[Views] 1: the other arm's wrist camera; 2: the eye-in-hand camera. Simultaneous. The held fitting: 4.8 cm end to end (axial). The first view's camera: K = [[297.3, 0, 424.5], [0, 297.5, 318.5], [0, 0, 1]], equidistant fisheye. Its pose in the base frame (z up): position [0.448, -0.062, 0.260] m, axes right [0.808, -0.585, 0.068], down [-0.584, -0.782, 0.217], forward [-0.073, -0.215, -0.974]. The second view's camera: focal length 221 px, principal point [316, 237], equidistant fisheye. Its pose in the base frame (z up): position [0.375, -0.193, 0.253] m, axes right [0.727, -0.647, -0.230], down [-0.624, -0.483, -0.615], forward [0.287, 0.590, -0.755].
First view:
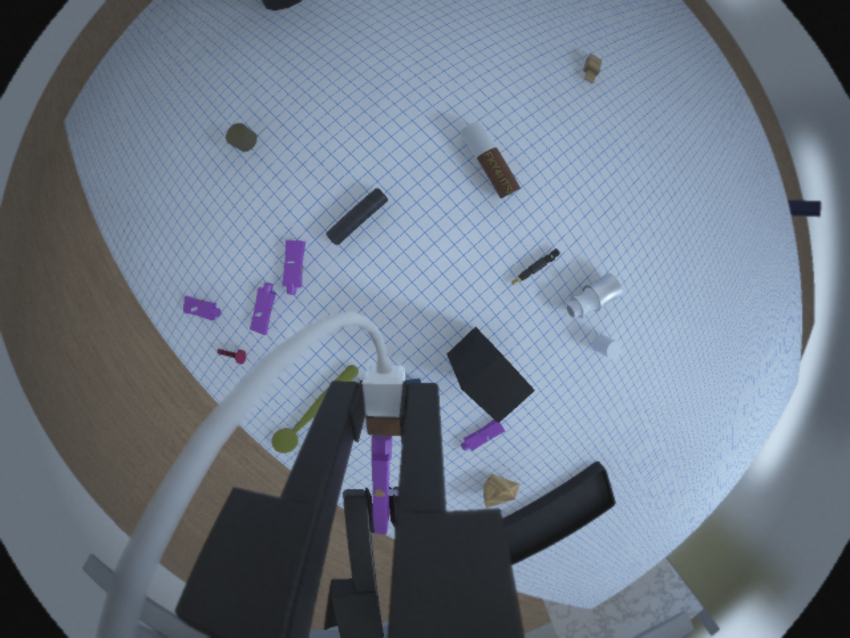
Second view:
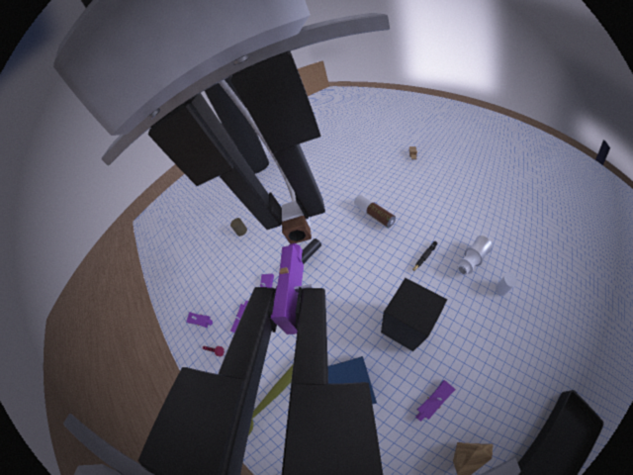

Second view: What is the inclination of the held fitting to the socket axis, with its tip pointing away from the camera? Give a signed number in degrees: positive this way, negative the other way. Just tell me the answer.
+9

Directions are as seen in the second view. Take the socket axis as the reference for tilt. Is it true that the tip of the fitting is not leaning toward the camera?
Yes

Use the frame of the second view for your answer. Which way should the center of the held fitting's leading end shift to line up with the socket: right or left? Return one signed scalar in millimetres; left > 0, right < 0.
-2

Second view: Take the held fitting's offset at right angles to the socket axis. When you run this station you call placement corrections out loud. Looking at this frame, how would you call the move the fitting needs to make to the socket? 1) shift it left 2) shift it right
2

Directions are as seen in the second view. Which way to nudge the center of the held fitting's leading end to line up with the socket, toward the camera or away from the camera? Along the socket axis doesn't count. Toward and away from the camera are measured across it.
Toward

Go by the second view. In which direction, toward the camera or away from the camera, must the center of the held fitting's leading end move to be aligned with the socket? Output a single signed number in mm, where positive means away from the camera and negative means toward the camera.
-3

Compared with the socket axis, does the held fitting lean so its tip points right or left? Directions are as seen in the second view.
Right
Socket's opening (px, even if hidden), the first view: [387, 425]
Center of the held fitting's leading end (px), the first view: [382, 436]
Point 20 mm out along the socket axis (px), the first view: [390, 463]
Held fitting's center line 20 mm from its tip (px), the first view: [381, 475]
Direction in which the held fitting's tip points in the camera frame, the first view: [0.06, -1.00, -0.05]
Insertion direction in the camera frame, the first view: [0.00, -0.97, -0.25]
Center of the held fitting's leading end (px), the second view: [294, 248]
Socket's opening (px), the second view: [297, 235]
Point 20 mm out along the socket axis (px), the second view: [299, 265]
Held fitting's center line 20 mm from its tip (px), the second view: [291, 276]
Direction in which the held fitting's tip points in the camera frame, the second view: [0.01, -0.66, 0.75]
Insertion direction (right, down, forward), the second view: [-0.11, -0.77, 0.62]
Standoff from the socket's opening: 7 mm
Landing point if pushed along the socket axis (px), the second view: [293, 239]
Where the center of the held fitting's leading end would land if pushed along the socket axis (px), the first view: [380, 422]

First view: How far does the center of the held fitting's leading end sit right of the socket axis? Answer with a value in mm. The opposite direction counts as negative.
-3

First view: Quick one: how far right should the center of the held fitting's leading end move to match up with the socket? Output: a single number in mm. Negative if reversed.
+3
